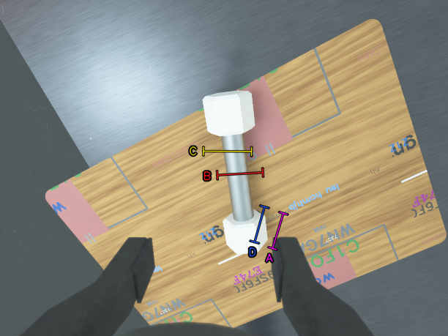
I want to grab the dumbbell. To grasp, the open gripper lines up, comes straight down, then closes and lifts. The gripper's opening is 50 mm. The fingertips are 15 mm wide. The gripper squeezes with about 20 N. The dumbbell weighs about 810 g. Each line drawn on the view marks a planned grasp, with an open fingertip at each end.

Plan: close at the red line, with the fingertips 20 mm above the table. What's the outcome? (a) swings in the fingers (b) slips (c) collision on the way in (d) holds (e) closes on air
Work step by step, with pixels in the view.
Open fingertips: [217, 175] and [262, 172]
Way in: clear.
The fingers overlap it by 14 mm from their tips.
Width at the pads: 24 mm
Once gripped, the pads press on it head-on.
Weight: about 810 g
Center of mass: [237, 175], 2 mm horizontally from the middle of where it's gripped
The pads can hold that.
Answer: d
